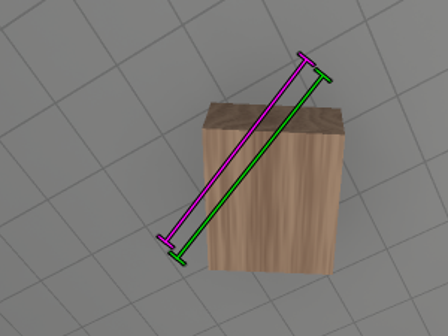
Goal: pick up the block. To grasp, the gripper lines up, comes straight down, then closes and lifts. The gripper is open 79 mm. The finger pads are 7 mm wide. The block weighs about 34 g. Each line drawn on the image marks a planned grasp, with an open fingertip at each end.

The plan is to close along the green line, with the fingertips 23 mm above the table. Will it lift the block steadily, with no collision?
No.
